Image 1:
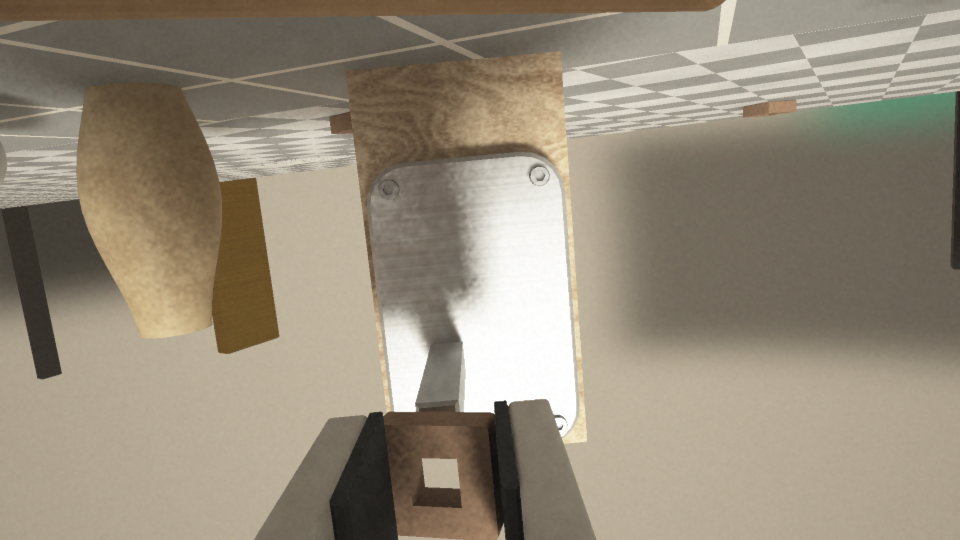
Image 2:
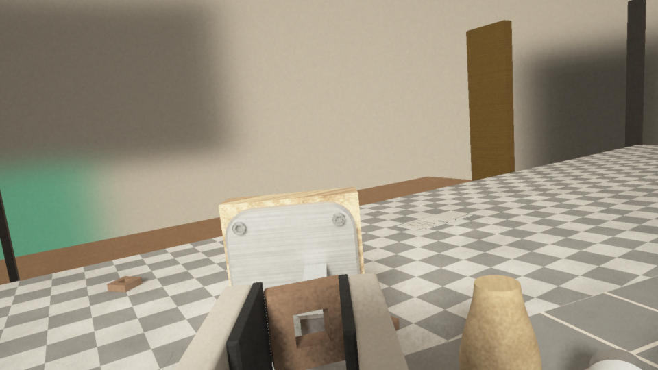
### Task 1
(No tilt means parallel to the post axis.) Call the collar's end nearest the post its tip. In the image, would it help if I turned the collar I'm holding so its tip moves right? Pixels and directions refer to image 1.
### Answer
No
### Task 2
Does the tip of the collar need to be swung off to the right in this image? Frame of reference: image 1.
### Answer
No.
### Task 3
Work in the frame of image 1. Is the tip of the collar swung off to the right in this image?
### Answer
Yes.
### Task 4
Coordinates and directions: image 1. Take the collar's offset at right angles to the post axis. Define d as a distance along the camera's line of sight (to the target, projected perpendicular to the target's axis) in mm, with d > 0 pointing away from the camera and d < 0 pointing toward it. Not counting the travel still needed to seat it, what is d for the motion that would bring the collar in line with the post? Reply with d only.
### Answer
-4.9
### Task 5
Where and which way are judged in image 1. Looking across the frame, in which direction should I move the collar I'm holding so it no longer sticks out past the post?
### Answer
To the left.
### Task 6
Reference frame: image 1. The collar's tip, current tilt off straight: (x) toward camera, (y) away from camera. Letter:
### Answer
x
